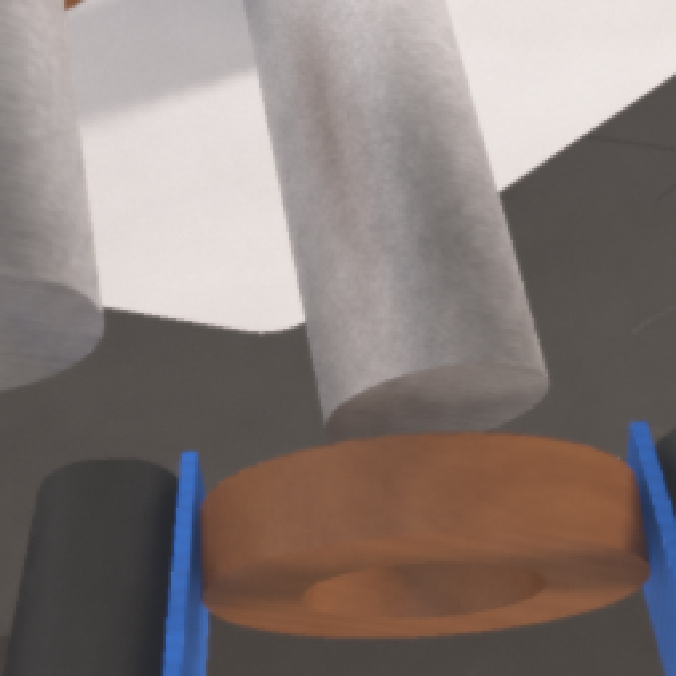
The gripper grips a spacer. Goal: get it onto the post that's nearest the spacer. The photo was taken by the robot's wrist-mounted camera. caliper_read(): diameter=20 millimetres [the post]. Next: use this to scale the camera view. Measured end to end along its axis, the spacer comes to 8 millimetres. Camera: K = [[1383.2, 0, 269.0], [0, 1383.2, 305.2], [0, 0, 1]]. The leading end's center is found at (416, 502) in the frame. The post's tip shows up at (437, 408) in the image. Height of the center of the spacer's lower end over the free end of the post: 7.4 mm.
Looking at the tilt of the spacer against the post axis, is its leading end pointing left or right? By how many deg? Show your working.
Leading end at (416, 502)
10 mm back along its center line: (425, 617)
If it were straight, that would be at (440, 615)
The difference has a component of 14.9 px left
At about 11.87 px/mm, that's 14.9 / 11.87 = 1.3 mm
Its rear end leans asin(1.3 / 10) = 7° that way, so its leading end points right
Answer: 7° right

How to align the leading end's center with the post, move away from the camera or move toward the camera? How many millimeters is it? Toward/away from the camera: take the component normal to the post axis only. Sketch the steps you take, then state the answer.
Leading end at (416, 502), post at (437, 408)
Gap along the axis ≈ 7.4 mm
Pushed straight on, it lands at (399, 424)
Its miss has a component of 7.5 px away from the camera
Scale that way ≈ 3.7 px/mm
Offset = 7.5 / 3.7 = 2.0 mm
Answer: 2.0 mm toward

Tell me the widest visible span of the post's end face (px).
227

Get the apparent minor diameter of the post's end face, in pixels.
75

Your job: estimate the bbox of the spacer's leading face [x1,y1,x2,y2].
[200, 430, 636, 556]

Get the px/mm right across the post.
11.4

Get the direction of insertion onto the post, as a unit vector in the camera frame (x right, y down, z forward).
[-0.16, -0.89, 0.42]

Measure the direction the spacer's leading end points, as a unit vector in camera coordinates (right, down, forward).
[-0.04, -0.91, 0.42]
